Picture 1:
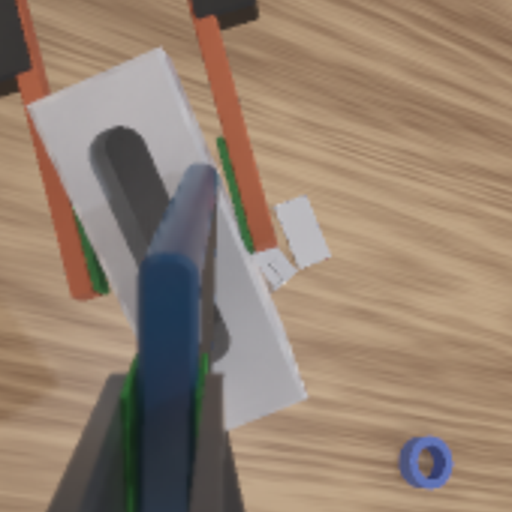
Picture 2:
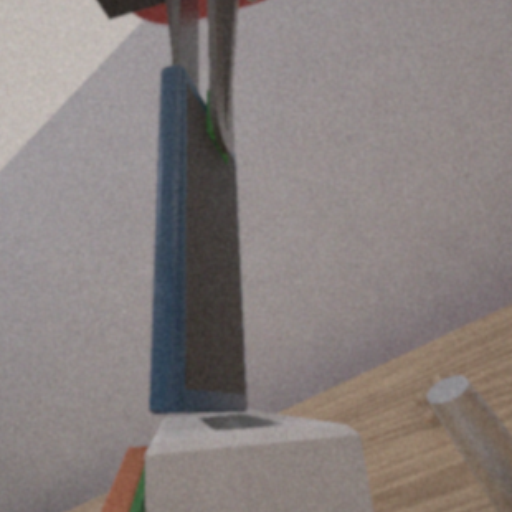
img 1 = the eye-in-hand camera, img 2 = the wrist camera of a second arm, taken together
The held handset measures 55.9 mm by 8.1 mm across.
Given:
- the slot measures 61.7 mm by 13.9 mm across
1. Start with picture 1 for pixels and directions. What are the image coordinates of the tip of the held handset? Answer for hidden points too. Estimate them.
(198, 280)
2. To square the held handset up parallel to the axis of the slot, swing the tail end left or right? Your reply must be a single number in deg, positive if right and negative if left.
2.4
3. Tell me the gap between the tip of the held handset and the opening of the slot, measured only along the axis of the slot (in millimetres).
1.8
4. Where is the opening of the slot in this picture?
(161, 251)
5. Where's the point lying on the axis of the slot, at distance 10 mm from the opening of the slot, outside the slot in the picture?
(159, 258)
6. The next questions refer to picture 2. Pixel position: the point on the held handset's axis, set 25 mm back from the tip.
(206, 319)
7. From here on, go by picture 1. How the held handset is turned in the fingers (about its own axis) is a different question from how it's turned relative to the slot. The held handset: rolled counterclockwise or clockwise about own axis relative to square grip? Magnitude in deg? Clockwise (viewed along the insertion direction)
2.4° clockwise
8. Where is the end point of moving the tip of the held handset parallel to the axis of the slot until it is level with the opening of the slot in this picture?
(198, 278)
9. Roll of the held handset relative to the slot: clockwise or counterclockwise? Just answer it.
clockwise
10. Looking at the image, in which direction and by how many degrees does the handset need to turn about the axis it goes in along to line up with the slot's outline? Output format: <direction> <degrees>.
counterclockwise 24.9
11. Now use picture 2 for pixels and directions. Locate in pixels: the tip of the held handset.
(207, 412)
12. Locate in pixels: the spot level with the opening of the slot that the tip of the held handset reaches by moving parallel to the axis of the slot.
(207, 420)
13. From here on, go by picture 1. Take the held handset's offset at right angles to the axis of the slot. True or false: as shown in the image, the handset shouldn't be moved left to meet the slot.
False
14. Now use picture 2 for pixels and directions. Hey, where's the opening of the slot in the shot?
(232, 420)
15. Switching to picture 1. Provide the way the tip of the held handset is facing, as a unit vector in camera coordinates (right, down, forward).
[0.00, -0.33, 0.94]
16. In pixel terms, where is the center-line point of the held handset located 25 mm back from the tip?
(193, 309)
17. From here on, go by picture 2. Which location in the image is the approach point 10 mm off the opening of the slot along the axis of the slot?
(228, 377)
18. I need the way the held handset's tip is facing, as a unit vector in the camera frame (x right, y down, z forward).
[0.02, 0.92, -0.39]
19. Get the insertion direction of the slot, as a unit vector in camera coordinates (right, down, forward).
[0.08, 0.93, -0.35]
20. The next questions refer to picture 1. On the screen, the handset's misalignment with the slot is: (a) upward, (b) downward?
(b) downward
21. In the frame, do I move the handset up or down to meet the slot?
up
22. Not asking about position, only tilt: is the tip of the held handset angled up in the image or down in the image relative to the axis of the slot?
up
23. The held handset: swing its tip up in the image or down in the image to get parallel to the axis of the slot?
down
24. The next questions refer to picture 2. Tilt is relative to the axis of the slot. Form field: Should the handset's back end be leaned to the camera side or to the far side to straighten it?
The back end should be leaned 2.0° to the camera side.
